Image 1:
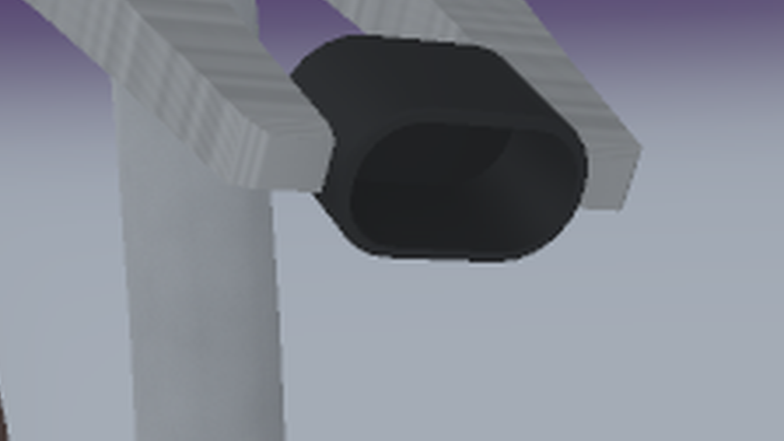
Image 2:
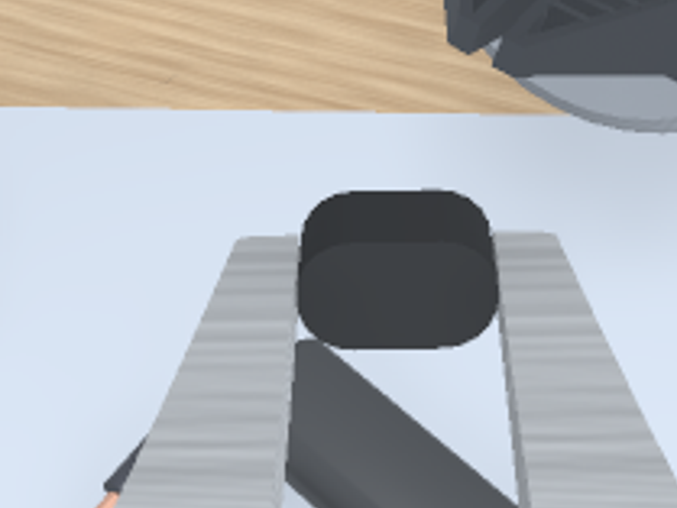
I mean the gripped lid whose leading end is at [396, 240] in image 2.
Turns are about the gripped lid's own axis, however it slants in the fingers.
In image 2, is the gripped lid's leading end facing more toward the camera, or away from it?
Away
